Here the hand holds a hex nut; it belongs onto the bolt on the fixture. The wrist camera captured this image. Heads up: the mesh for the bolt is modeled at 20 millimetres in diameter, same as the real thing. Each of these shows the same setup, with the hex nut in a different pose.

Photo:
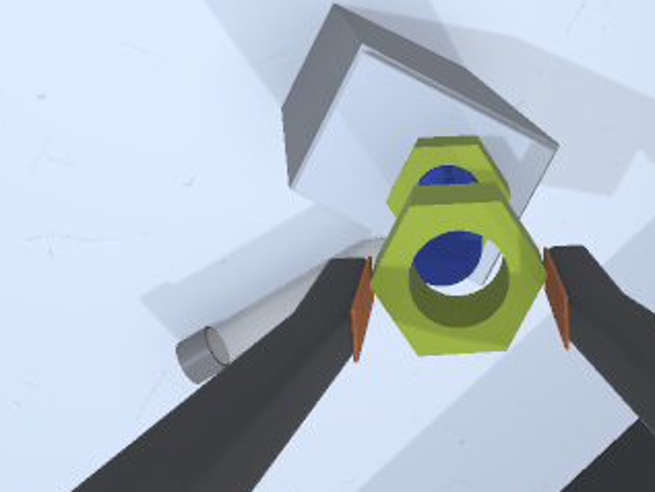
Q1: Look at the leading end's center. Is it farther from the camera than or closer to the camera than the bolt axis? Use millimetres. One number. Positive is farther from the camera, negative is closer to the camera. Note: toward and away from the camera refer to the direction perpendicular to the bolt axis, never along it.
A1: -0.6

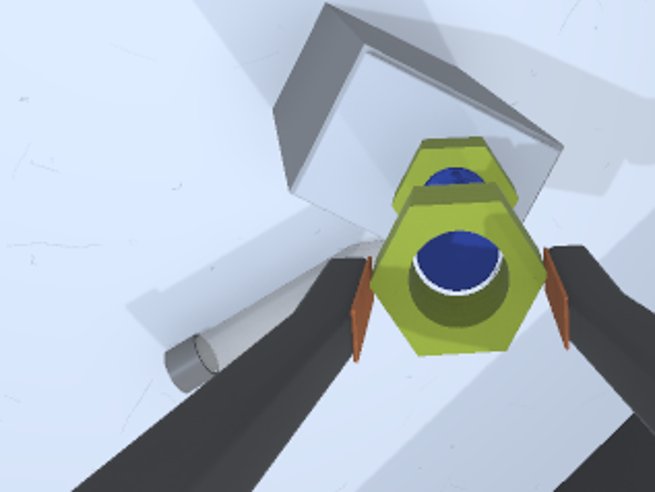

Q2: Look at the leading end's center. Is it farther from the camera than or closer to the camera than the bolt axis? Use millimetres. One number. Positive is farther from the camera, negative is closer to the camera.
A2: 0.0

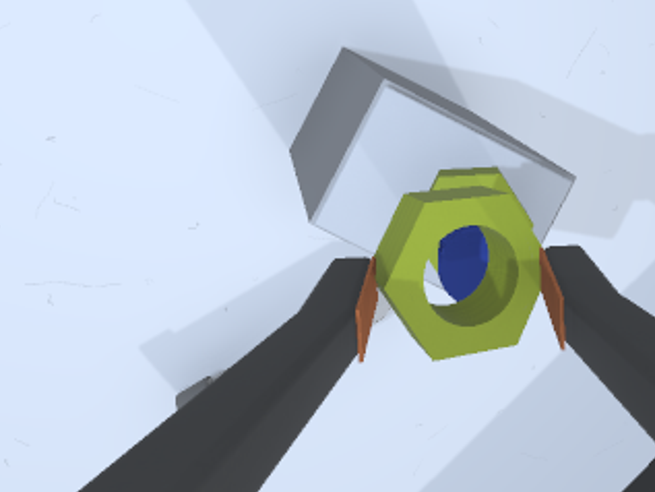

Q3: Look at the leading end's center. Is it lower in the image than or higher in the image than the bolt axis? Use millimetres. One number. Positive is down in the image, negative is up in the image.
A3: -3.9

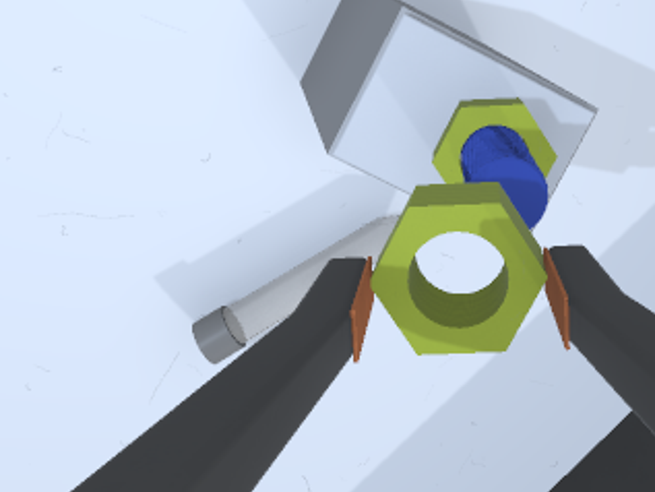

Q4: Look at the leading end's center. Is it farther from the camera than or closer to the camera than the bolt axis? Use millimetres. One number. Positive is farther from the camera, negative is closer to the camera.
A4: 9.3
